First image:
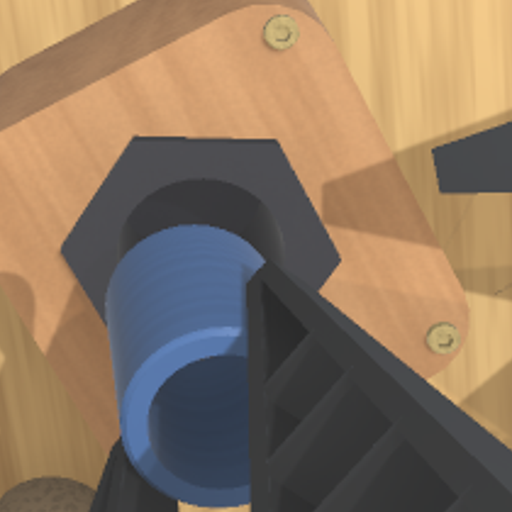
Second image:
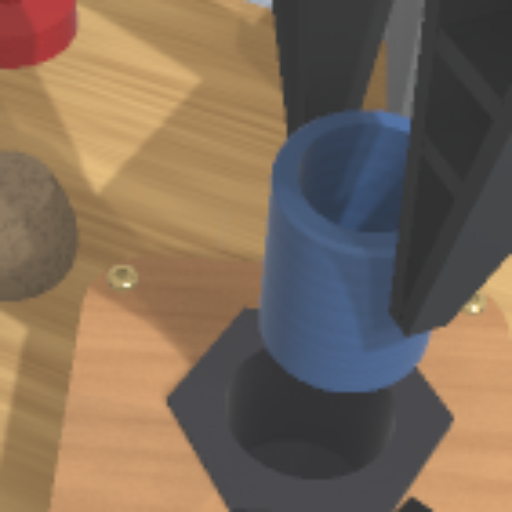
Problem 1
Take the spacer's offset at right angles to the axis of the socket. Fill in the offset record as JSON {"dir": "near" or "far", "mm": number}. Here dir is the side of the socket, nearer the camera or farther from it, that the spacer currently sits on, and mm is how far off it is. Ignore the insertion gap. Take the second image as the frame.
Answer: {"dir": "far", "mm": 1.6}

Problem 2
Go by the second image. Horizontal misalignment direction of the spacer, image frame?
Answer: right

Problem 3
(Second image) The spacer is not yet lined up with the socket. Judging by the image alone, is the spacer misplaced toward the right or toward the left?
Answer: Toward the right

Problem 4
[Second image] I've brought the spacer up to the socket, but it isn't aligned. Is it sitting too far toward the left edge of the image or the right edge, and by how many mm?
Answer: The right edge, 2.5 mm

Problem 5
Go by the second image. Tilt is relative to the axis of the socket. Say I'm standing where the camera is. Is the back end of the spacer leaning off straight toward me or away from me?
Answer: Toward

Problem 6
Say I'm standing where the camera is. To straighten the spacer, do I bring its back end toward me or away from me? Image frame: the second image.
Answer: Away
